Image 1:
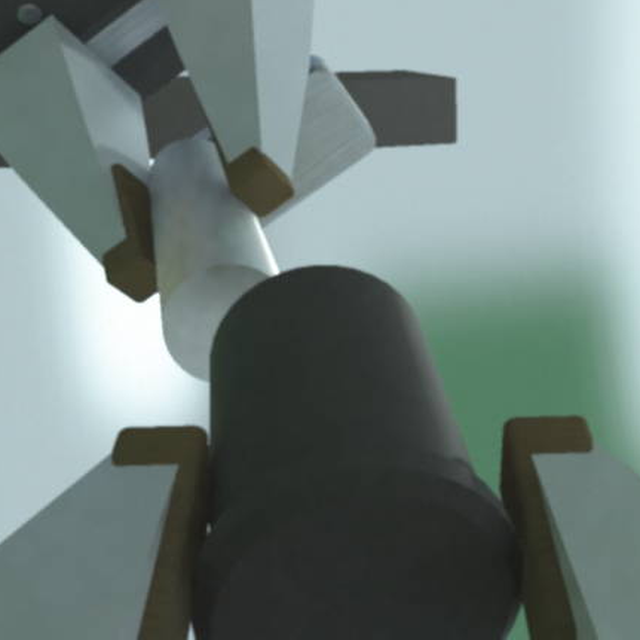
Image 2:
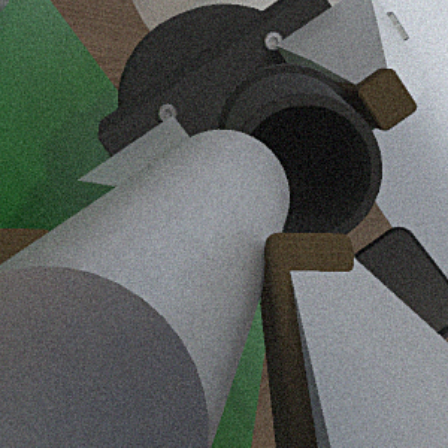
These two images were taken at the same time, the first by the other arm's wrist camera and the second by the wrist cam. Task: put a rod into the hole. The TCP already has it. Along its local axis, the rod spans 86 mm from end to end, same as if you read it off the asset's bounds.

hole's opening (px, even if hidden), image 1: x=319, y=360
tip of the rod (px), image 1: x=228, y=325
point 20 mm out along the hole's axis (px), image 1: x=305, y=286
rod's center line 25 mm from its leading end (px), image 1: x=215, y=270
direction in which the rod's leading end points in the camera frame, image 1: [0.29, 0.33, -0.90]
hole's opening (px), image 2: x=305, y=170
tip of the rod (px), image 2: x=222, y=196
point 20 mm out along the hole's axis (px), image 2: x=317, y=195
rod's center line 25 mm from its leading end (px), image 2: x=197, y=229
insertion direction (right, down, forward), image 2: [-0.05, -0.11, 0.99]
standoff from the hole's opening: 27.1 mm
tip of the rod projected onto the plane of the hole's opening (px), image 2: x=220, y=162
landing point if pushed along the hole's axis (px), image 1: x=232, y=430
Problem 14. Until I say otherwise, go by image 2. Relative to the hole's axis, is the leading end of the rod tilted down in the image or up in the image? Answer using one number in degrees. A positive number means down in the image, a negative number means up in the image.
+3
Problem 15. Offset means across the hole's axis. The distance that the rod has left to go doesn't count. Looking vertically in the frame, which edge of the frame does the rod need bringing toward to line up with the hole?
The bottom edge
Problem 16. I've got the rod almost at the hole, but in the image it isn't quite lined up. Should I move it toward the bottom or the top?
bottom
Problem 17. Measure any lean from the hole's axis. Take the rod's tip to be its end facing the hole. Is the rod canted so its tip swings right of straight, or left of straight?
Right
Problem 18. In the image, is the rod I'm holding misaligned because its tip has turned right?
Yes
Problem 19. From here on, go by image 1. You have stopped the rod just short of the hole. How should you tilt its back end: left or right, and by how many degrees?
Right, 5°
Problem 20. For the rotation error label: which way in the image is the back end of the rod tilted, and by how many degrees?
Left, 5°
